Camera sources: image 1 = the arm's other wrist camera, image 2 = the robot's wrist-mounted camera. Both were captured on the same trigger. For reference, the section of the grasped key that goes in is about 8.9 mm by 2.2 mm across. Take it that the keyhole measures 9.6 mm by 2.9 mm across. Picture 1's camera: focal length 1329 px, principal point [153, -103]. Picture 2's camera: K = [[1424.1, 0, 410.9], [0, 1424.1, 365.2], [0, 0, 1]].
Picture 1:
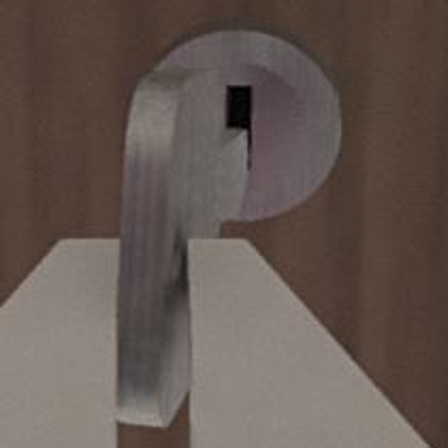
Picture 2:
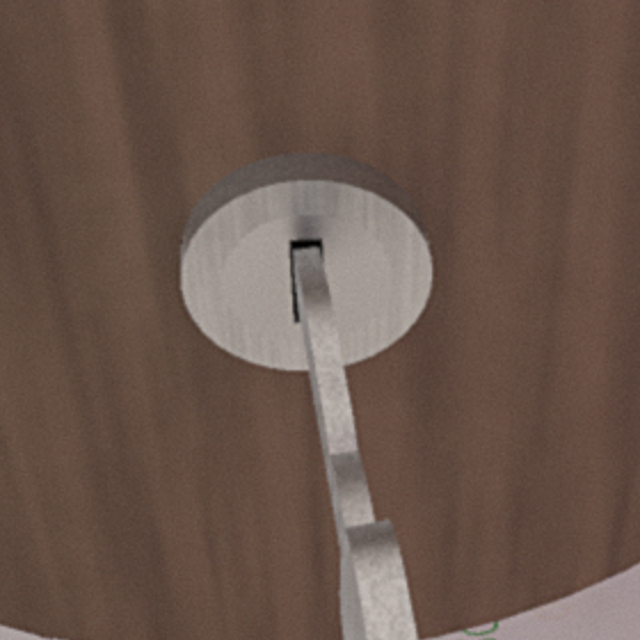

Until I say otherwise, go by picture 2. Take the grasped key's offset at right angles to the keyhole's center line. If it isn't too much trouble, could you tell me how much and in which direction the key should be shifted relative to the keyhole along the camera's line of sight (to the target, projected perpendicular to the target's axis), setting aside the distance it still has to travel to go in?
4.0 mm away from the camera

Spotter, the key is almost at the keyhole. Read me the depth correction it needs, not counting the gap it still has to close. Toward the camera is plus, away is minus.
-4.0 mm

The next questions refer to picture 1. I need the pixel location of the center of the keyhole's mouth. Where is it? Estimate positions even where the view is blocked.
[238, 127]

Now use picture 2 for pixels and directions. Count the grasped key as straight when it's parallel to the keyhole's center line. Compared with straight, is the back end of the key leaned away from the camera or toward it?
Away from the camera

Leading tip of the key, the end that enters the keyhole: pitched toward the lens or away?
Toward the lens

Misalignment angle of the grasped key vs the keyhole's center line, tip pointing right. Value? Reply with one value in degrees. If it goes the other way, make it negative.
-6

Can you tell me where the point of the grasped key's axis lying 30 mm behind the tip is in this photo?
[367, 592]

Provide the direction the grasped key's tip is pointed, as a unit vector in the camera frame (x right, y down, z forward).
[-0.19, -0.87, 0.45]

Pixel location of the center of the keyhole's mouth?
[307, 281]

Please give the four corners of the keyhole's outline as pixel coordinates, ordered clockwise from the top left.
[288, 239], [322, 237], [325, 320], [293, 322]

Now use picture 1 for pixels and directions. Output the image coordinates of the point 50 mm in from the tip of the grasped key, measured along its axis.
[147, 256]

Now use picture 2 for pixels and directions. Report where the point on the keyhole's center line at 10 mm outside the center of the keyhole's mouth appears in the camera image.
[312, 360]

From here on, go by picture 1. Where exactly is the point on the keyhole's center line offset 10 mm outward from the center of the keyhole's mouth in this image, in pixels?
[235, 167]

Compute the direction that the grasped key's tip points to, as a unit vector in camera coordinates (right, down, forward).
[0.19, 0.08, 0.98]

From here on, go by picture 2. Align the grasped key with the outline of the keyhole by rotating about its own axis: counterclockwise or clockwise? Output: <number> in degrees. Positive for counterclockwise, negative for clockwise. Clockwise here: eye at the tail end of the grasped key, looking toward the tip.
0

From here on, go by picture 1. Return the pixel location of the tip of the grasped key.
[237, 168]

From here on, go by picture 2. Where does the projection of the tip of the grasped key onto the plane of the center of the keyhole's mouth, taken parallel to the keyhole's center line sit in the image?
[305, 245]

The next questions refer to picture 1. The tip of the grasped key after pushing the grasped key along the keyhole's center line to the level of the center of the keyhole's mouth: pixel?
[237, 162]

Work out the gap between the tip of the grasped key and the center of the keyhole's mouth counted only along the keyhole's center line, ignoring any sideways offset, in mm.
1.6 mm

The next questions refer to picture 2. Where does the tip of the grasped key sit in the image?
[306, 257]

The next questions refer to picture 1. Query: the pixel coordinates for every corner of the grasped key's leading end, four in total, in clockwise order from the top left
[227, 155], [248, 156], [246, 182], [226, 180]

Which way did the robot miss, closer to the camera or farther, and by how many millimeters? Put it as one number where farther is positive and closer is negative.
+4.0 mm

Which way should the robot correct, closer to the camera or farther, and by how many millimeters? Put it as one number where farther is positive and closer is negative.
-4.0 mm
